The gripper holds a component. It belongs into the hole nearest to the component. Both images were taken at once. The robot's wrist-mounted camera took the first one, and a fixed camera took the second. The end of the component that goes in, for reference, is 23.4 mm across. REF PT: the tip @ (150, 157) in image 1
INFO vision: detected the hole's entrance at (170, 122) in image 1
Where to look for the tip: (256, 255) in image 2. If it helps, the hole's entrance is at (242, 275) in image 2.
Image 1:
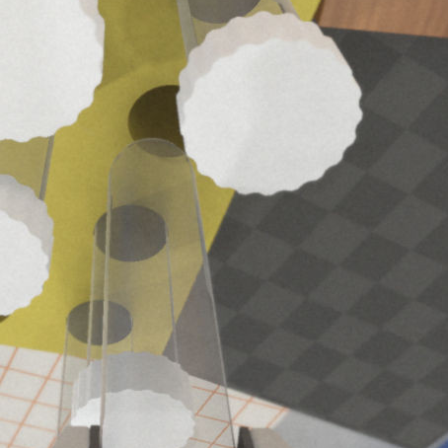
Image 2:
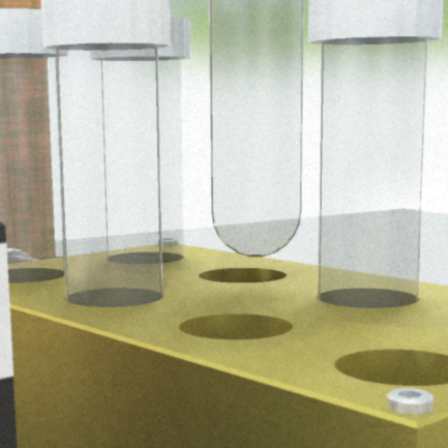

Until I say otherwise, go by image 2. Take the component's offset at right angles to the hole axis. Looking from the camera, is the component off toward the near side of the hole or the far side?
Near side

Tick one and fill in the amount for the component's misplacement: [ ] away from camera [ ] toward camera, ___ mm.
Toward camera, 8.7 mm

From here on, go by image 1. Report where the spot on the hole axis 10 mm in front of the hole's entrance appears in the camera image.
(172, 141)

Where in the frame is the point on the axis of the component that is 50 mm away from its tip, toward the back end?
(157, 284)

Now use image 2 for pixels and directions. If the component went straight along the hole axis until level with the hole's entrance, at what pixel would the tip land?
(256, 280)

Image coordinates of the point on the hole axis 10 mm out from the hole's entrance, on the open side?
(242, 238)

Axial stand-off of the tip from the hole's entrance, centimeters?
0.66 cm

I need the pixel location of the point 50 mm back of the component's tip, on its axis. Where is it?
(256, 58)

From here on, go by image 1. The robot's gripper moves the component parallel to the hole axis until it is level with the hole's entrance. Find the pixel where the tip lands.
(149, 145)

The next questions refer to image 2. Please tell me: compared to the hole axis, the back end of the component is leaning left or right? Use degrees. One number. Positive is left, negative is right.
0
